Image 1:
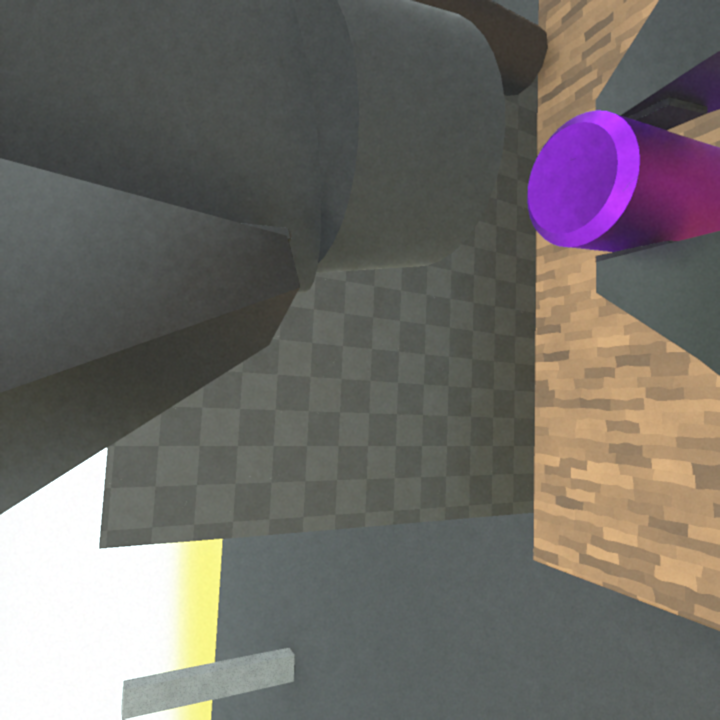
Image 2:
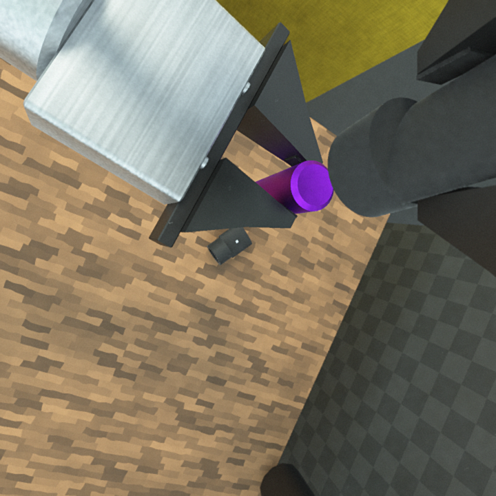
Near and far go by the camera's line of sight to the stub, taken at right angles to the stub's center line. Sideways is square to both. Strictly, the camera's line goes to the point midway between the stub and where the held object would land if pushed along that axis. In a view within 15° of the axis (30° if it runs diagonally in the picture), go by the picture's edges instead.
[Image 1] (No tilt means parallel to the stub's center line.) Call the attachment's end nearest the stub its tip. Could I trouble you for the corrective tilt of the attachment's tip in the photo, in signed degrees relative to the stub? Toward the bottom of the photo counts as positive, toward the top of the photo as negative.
+5°
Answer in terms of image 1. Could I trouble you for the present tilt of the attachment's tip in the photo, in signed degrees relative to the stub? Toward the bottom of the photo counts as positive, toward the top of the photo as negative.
-5°
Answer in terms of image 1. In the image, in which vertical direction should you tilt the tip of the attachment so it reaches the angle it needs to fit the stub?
Down
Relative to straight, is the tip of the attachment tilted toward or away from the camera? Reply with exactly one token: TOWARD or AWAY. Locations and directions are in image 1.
AWAY
